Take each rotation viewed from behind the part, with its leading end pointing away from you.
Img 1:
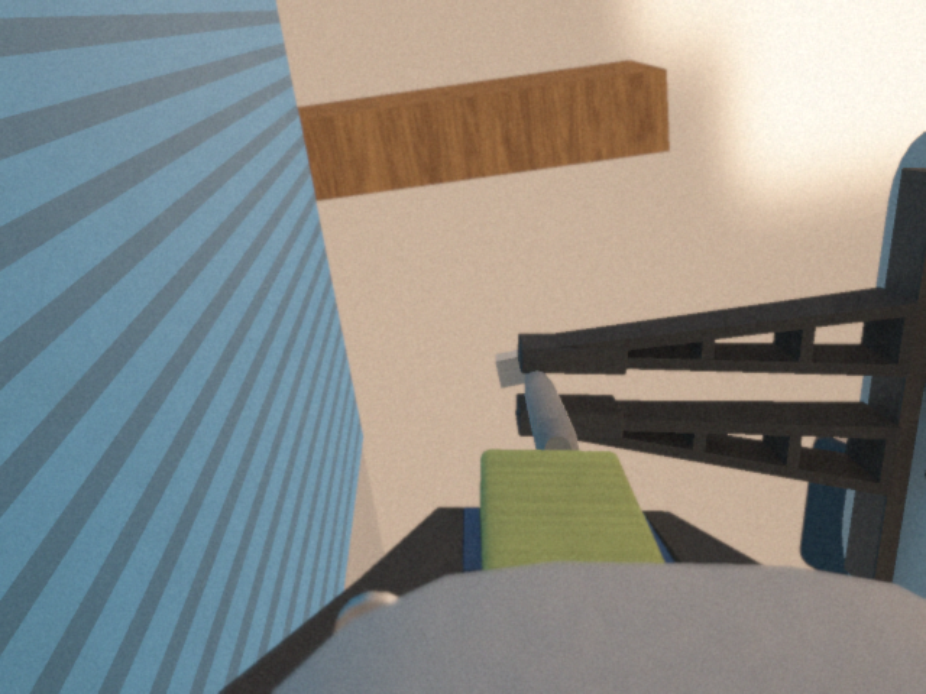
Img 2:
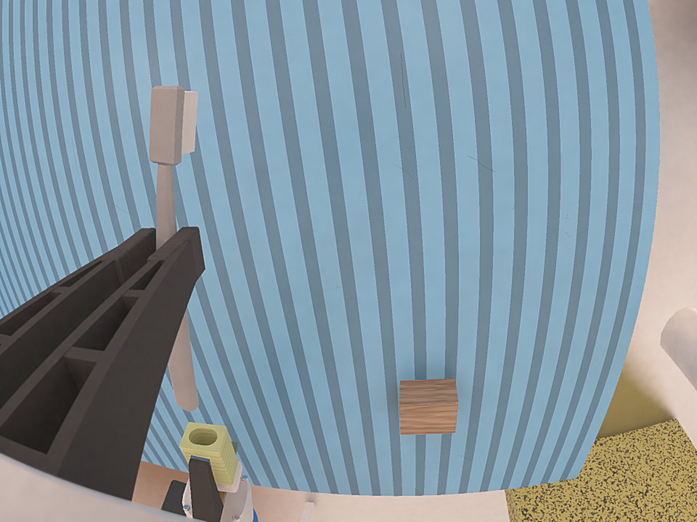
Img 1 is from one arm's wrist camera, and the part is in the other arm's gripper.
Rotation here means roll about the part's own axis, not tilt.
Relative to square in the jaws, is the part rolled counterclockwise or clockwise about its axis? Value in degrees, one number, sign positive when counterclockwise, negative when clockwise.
-13.7
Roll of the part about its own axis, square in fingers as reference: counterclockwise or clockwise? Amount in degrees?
13.7° clockwise
